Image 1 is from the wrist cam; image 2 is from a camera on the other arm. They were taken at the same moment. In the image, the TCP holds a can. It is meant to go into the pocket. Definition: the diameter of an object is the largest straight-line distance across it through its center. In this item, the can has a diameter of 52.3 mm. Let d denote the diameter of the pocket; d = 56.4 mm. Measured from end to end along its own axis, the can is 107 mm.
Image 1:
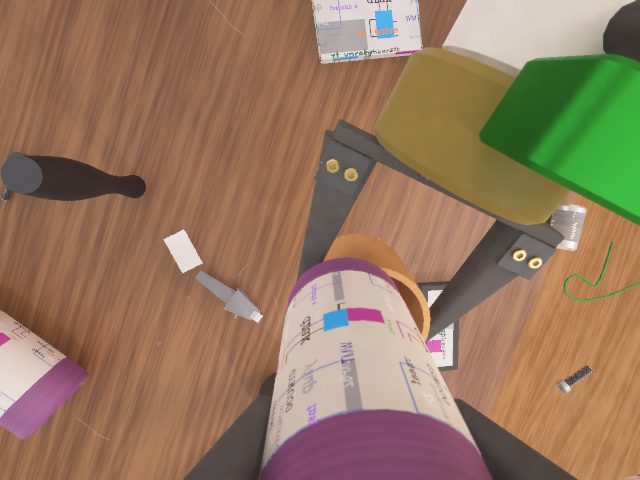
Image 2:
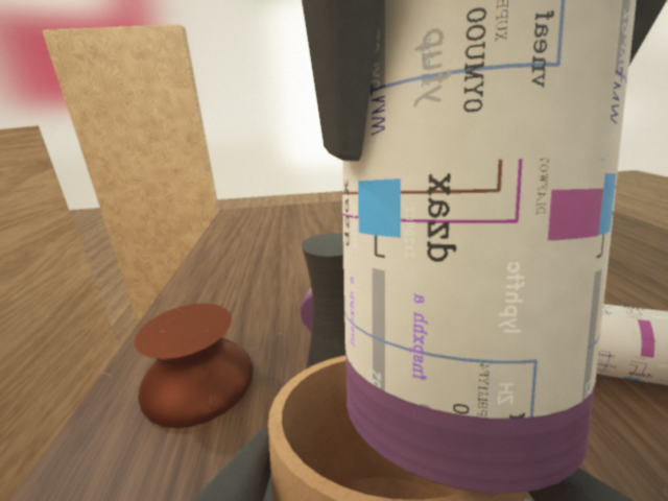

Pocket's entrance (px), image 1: (365,326)
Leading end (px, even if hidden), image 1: (343,308)
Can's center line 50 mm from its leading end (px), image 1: (355,386)
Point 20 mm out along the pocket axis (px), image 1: (371,352)
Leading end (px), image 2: (454,409)
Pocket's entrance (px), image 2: (390,406)
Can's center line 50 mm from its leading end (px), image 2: (462,201)
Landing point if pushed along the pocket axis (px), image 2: (454,419)
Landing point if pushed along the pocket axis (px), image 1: (343,305)
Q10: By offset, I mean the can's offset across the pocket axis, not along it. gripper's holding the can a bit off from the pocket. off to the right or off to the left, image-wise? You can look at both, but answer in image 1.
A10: to the left
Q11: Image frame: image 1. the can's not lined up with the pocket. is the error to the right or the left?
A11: to the left
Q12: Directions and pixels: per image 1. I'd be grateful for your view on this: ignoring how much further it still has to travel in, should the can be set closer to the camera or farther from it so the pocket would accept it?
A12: farther
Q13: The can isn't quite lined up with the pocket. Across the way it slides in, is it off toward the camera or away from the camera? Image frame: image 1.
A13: toward
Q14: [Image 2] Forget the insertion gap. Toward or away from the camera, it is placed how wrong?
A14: Too much toward the camera
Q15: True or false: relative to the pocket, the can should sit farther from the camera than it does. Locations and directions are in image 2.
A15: True
